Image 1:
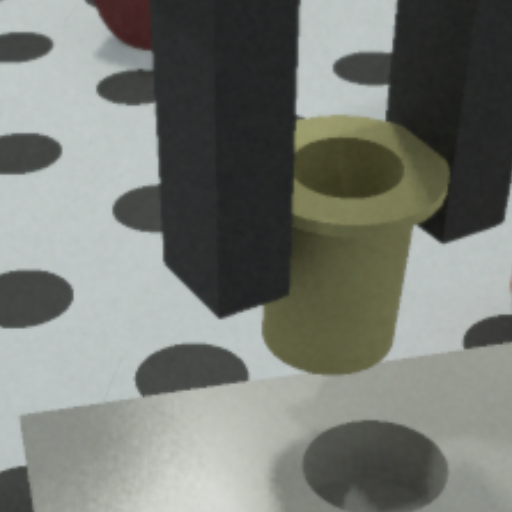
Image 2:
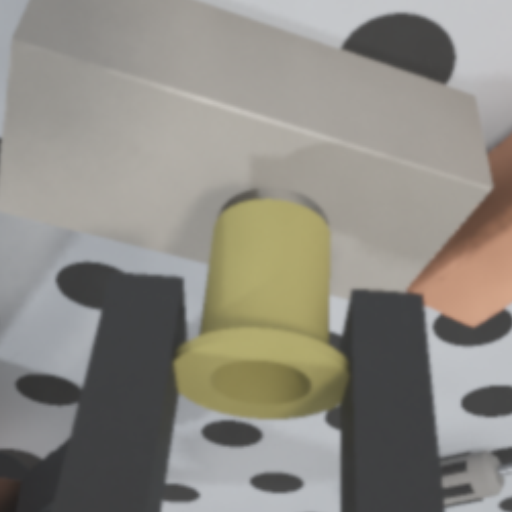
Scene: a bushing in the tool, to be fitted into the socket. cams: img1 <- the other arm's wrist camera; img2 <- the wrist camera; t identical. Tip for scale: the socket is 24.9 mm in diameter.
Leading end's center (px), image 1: [327, 332]
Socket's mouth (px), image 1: [375, 466]
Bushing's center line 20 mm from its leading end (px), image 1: [339, 228]
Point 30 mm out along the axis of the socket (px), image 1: [393, 317]
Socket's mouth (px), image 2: [272, 226]
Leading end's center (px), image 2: [272, 236]
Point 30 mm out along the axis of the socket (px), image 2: [264, 341]
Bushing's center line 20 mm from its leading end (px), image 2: [264, 328]
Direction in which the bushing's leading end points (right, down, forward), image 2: [0.05, -0.81, 0.59]
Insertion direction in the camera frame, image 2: [0.04, -0.77, 0.64]
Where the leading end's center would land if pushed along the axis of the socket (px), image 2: [276, 172]
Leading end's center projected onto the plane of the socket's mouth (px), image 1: [321, 412]
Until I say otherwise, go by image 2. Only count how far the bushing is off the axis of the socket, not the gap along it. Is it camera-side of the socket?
Yes.
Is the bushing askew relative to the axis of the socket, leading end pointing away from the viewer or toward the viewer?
Toward
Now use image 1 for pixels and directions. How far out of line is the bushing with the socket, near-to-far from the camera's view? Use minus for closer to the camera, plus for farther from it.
+13.5 mm
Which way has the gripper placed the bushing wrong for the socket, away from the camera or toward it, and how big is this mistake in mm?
Away from the camera, 13.5 mm.
